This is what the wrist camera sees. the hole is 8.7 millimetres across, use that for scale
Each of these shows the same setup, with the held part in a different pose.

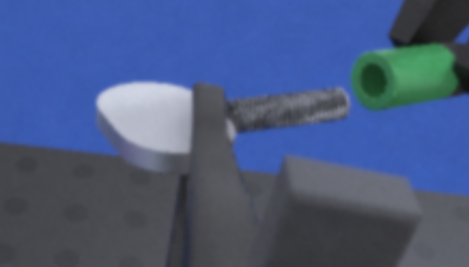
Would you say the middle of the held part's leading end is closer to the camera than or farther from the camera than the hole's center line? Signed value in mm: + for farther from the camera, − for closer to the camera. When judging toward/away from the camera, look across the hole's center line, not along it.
-0.2
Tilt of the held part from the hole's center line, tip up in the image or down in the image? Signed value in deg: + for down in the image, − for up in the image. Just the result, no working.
2
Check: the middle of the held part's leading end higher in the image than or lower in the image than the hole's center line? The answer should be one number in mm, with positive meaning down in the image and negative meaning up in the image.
4.1
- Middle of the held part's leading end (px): (340, 103)
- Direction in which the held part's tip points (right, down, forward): [0.90, -0.09, 0.43]

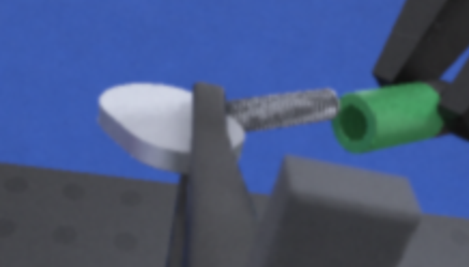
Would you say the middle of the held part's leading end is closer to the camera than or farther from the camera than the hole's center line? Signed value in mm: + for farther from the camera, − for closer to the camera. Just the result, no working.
5.0
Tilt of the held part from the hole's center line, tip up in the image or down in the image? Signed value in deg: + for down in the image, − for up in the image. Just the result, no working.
1
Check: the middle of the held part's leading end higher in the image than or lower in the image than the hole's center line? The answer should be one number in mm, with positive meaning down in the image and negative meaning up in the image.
-5.5
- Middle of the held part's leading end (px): (328, 104)
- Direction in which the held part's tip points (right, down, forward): [0.83, -0.09, 0.55]

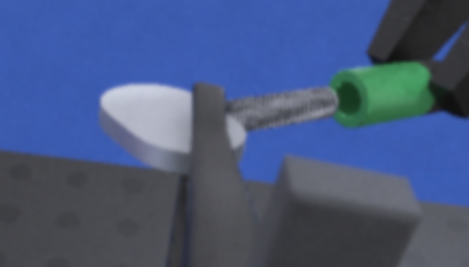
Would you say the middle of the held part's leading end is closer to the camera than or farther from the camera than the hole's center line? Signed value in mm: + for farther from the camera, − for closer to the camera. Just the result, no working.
0.0
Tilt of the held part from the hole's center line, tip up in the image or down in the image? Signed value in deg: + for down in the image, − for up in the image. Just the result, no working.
0
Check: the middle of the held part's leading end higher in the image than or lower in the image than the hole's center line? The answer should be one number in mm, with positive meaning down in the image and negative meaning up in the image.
0.0
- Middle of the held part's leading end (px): (326, 102)
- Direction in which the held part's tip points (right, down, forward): [0.82, -0.11, 0.57]

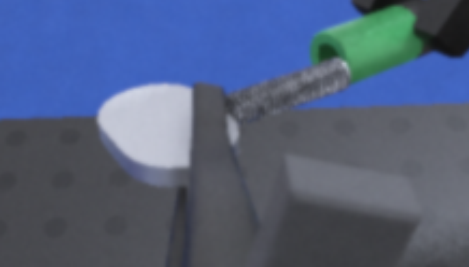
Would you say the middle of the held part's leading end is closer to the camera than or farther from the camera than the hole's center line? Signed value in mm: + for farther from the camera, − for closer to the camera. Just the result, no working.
-6.1
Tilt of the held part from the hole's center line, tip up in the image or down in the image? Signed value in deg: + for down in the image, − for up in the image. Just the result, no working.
2
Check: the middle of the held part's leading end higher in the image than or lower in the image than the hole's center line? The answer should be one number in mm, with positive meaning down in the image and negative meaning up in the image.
3.9
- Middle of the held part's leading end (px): (340, 73)
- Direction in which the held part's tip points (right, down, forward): [0.88, -0.28, 0.39]
